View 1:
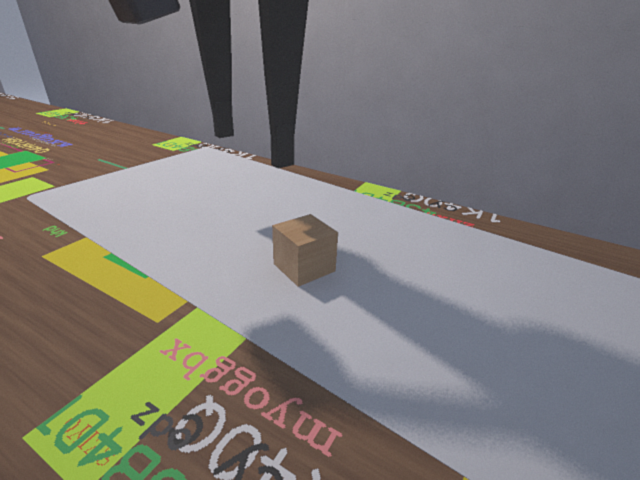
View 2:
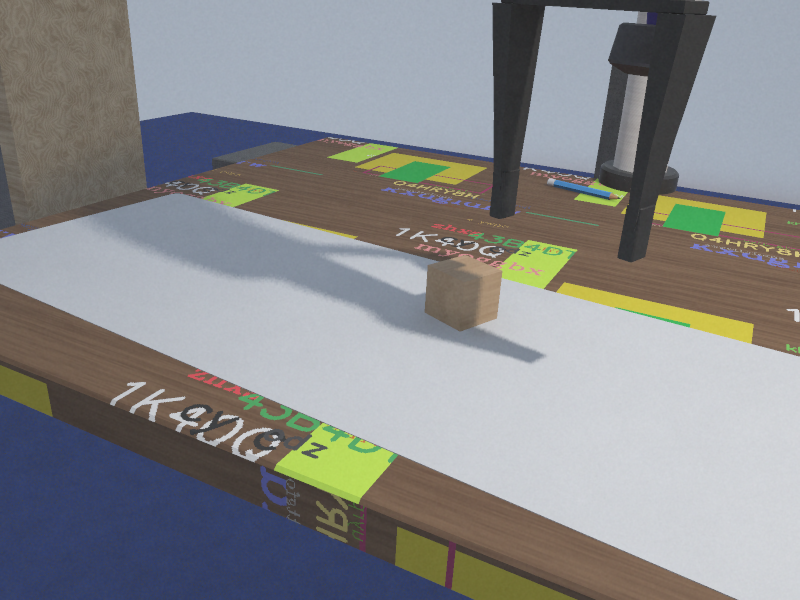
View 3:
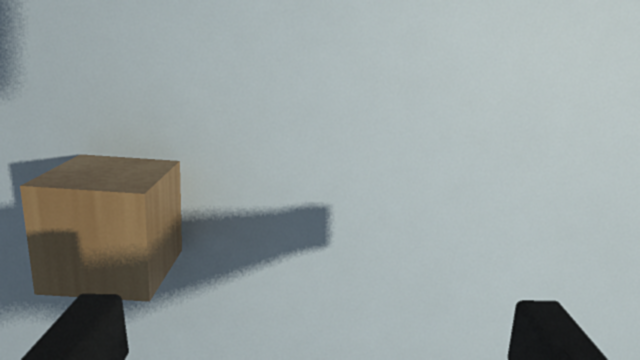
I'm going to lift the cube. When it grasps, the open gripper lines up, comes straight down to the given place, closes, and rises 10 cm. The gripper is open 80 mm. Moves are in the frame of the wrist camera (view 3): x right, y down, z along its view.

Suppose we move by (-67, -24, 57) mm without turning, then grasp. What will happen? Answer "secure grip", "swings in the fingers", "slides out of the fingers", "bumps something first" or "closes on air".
secure grip
